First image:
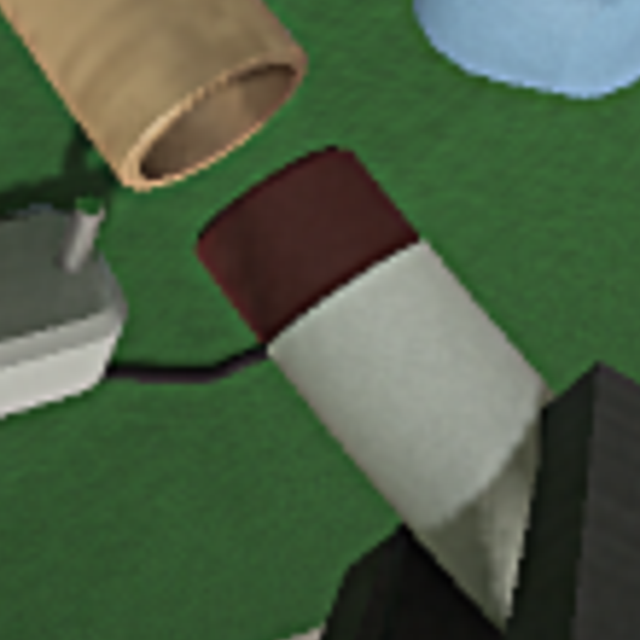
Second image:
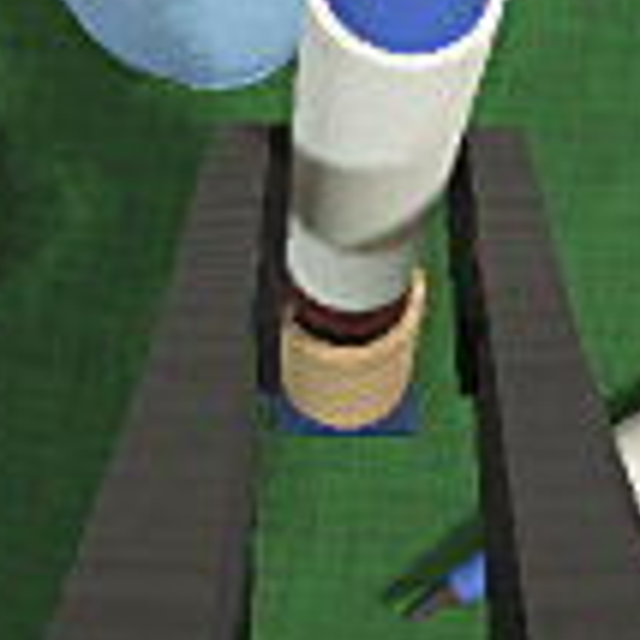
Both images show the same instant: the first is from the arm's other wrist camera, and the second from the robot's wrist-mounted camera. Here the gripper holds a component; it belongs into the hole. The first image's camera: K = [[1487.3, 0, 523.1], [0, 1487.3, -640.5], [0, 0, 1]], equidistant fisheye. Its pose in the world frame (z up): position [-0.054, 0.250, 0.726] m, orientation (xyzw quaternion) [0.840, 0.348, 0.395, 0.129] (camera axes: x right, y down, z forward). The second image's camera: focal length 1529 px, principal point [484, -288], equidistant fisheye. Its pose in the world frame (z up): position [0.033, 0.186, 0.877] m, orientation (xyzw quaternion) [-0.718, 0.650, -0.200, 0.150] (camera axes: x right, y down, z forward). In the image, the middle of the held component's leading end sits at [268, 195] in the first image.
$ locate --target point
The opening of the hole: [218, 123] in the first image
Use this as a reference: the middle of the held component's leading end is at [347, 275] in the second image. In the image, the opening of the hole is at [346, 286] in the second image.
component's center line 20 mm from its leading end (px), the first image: [405, 369]
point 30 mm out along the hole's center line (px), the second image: [348, 213]
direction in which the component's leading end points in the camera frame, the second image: [-0.14, 0.64, 0.76]
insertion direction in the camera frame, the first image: [-0.66, -0.56, 0.51]
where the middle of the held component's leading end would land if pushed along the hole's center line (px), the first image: [211, 124]

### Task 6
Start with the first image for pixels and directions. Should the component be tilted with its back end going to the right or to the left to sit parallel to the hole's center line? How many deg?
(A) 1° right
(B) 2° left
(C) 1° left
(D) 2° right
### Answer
D

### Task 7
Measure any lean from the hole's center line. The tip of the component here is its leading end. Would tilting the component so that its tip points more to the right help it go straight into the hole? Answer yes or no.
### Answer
no
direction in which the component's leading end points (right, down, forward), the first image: [-0.63, -0.61, 0.49]
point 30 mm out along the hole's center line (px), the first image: [428, 373]

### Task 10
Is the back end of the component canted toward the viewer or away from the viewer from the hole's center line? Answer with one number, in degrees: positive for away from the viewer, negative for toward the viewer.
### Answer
2
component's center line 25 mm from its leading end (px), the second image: [360, 208]
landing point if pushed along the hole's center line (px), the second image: [346, 293]
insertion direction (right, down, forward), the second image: [-0.09, 0.63, 0.77]

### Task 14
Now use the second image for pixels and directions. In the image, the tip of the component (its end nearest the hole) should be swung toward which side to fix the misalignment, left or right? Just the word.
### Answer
right

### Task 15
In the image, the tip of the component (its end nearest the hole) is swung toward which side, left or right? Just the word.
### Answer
left
